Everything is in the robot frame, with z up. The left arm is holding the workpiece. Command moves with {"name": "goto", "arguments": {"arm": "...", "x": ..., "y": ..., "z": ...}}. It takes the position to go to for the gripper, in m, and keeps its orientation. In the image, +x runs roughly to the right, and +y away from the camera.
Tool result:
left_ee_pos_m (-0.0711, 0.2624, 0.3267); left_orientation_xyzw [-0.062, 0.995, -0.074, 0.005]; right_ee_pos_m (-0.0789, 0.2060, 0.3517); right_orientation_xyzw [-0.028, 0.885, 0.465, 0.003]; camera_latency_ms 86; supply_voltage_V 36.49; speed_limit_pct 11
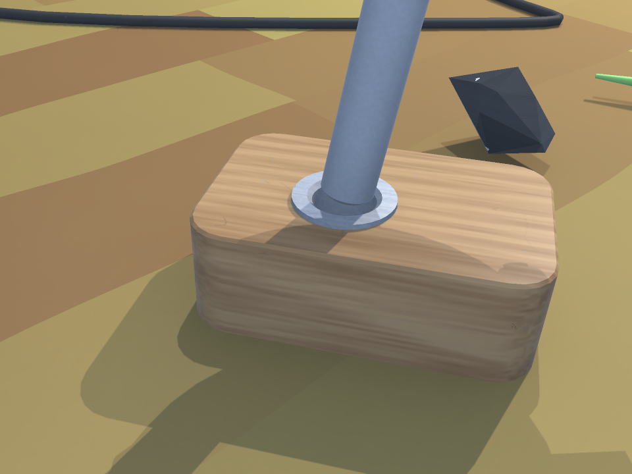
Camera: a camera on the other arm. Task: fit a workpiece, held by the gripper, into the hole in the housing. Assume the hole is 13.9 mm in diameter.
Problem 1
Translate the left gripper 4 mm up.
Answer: {"name": "goto", "arguments": {"arm": "left", "x": -0.0711, "y": 0.2624, "z": 0.3307}}
